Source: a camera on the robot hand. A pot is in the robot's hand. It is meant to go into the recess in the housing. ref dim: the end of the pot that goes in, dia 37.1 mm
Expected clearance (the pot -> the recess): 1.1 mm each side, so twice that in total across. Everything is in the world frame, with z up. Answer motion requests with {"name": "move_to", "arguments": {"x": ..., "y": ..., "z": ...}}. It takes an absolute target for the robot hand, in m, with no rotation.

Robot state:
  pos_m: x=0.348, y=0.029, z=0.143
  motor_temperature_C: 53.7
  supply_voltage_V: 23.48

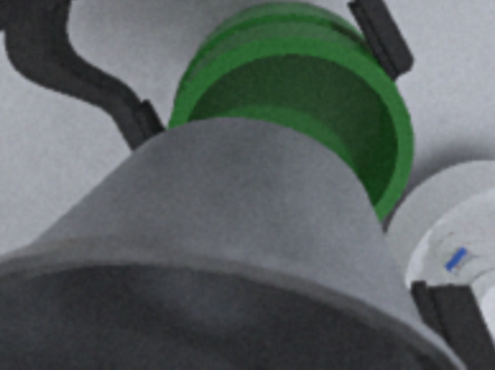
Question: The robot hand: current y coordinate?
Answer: 0.029 m
